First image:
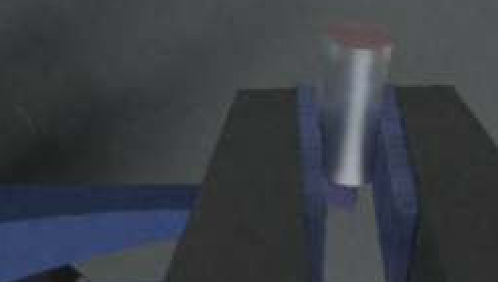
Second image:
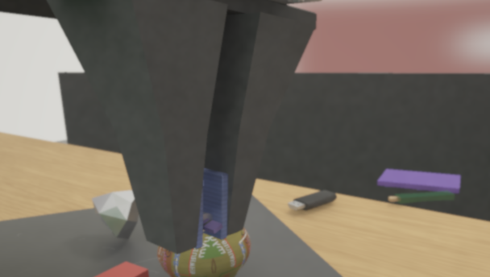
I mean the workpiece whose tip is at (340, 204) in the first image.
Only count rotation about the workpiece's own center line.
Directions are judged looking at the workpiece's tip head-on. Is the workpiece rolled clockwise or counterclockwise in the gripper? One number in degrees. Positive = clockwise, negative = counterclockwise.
-17
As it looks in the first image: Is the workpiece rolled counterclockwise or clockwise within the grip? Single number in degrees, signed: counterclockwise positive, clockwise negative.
-17
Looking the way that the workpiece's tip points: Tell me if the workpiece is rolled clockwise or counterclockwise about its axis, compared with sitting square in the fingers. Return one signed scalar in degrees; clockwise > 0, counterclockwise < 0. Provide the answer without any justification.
17
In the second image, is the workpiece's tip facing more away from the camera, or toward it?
Toward
